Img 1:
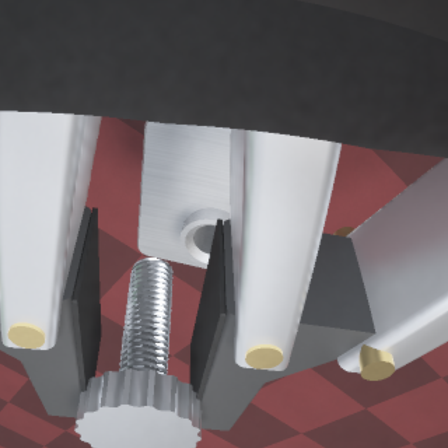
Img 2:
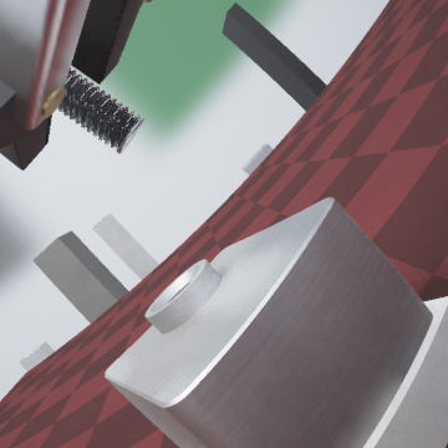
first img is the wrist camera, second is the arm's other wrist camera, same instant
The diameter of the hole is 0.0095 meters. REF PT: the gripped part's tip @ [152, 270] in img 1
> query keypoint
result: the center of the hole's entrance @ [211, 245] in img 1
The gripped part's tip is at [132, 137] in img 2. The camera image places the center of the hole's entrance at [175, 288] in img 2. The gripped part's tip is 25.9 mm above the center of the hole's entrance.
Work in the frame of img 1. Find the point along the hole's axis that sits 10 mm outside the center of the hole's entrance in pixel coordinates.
[204, 272]

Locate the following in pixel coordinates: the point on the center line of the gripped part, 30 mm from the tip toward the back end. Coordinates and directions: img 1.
[139, 412]

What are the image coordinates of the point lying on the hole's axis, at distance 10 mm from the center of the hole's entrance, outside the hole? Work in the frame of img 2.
[140, 252]

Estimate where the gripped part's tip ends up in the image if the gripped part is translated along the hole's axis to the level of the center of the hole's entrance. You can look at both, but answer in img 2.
[236, 241]

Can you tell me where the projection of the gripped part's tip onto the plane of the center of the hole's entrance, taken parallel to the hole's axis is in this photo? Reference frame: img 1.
[180, 193]

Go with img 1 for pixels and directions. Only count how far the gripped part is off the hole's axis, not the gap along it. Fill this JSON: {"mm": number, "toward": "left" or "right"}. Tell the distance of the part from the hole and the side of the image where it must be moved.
{"mm": 10.4, "toward": "right"}

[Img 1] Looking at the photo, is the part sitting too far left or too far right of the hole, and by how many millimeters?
Too far left, 10.4 mm

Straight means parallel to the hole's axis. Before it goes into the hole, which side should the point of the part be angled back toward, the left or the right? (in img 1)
It should be angled back toward the right.

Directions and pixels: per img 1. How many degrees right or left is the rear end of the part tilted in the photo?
10° right.

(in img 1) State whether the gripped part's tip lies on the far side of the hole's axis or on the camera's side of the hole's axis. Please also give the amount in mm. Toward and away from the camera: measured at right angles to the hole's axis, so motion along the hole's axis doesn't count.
Camera's side, 12.3 mm

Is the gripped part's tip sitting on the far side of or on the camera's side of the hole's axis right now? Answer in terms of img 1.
Camera's side

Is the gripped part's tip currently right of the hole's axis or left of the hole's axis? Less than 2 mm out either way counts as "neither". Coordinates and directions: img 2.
Right

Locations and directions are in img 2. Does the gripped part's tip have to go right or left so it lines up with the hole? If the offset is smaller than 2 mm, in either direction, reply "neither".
Left
